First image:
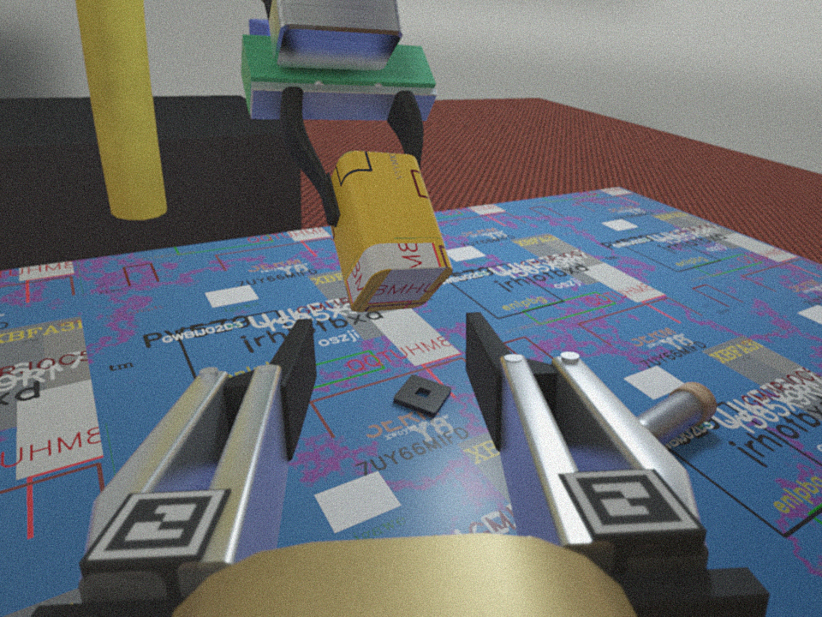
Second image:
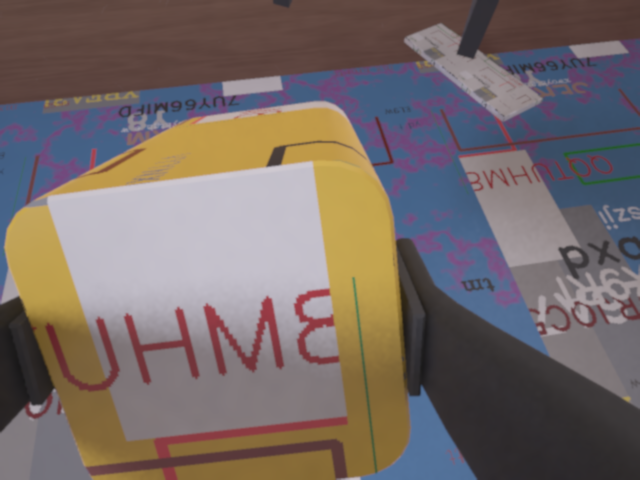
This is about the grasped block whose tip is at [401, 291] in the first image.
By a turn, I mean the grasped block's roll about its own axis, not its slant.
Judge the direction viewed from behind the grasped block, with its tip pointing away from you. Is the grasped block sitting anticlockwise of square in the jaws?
yes

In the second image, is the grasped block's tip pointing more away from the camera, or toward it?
away
